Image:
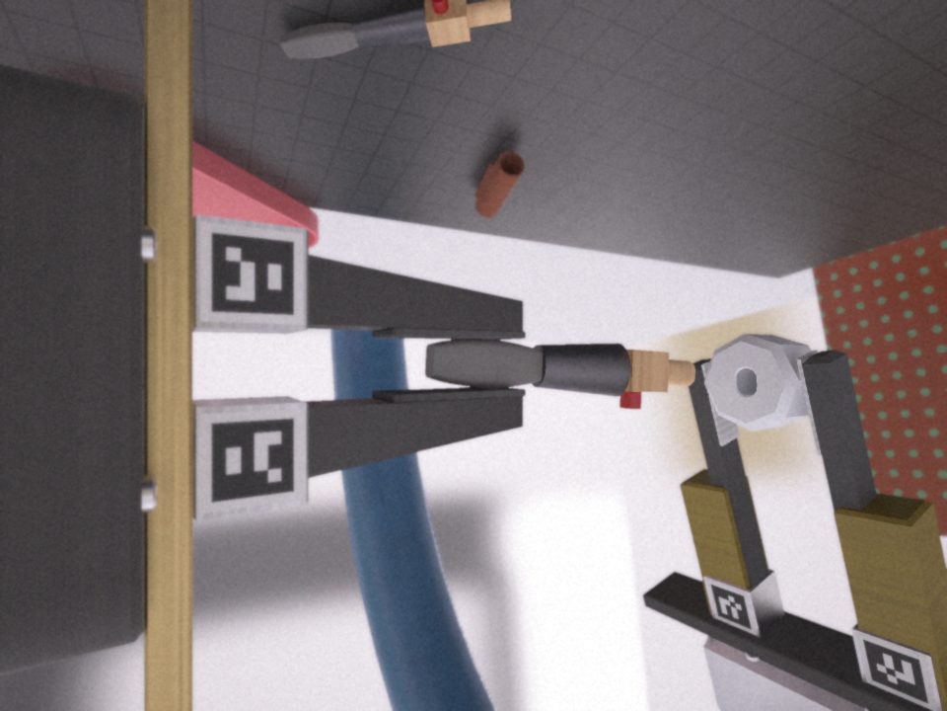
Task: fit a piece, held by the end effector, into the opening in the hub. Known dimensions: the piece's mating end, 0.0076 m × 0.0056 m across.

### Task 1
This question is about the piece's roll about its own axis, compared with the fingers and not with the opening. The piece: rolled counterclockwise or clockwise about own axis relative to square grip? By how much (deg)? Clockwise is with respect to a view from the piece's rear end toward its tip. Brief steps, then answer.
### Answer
Across its tip, its midline runs from (686, 385) to (687, 360)
Square in the fingers, that would run from (686, 385) to (687, 360)
So it's rolled about 0°
Answer: 0°
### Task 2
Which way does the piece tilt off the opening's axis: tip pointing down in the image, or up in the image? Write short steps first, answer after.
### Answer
Tip at (687, 373)
50 mm back along its center line: (559, 367)
If it were straight, that would be at (555, 377)
The difference has a component of 9.9 px up in the image
At about 4.04 px/mm, that's 9.9 / 4.04 = 2.5 mm
Its rear end leans asin(2.5 / 50) = 3° that way, so its tip points down in the image
Answer: Down
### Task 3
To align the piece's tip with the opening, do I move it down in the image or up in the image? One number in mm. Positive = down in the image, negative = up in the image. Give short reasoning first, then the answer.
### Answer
Tip at (687, 373), opening at (745, 381)
Gap along the axis ≈ 10.5 mm
Pushed straight in, it lands at (709, 372)
Its miss has a component of 10.6 px up in the image
Scale that way ≈ 3.35 px/mm
Offset = 10.6 / 3.35 = 3.2 mm
Answer: 3.2
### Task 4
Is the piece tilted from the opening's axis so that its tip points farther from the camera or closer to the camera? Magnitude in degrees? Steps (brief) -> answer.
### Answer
Tip at (687, 373)
50 mm back along its center line: (559, 367)
If it were straight, that would be at (555, 377)
The difference has a component of 4.0 px closer to the camera
At about 2.58 px/mm, that's 4.0 / 2.58 = 1.6 mm
Its rear end leans asin(1.6 / 50) = 2° that way, so its tip points farther from the camera
Answer: Farther, 2°
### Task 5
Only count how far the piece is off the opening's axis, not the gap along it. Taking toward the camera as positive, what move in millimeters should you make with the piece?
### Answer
11.3 mm
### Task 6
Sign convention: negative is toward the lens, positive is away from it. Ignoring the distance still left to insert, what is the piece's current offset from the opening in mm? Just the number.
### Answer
11.3
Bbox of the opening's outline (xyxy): [735, 368, 756, 395]
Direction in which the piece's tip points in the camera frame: [0.85, 0.05, 0.52]
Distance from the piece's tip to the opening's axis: 11.7 mm
